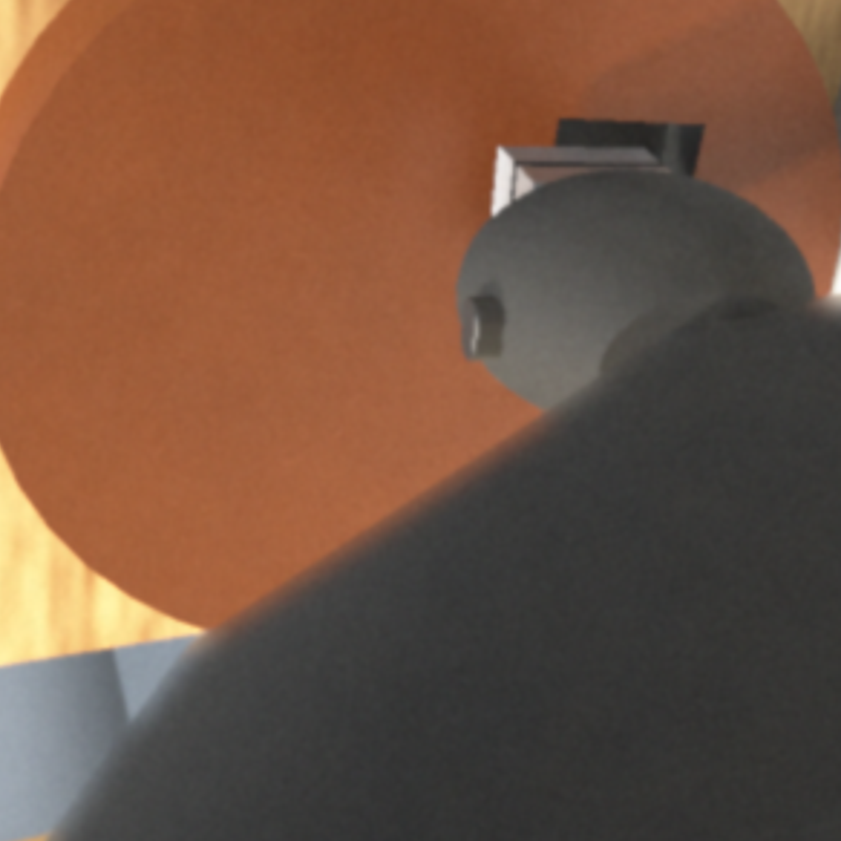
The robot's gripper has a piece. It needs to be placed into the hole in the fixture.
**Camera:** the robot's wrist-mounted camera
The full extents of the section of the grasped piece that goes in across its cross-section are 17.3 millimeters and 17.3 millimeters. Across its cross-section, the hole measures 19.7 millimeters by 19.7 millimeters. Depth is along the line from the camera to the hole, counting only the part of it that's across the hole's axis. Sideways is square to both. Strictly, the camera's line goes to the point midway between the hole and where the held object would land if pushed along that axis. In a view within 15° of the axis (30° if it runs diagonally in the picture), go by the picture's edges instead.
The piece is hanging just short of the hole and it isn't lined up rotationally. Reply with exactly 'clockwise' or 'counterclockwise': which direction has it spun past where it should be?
counterclockwise

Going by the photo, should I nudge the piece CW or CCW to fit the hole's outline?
Nudge it 2° CW.

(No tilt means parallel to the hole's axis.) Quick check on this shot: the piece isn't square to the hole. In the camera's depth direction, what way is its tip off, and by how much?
Away from the camera, 4°

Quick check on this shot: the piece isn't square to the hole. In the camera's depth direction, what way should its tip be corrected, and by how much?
Toward the camera, 4°
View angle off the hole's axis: 36°

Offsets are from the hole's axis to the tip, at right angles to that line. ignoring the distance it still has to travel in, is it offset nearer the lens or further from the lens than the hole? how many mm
nearer the lens, 8.0 mm

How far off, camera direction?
8.0 mm too close to the camera.
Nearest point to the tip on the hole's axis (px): (641, 215)
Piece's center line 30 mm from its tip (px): (670, 326)
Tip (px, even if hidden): (562, 215)
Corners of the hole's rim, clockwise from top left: (558, 117), (705, 124), (675, 266), (532, 269)
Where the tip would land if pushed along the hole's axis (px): (542, 194)
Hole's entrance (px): (620, 196)
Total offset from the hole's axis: 10.3 mm
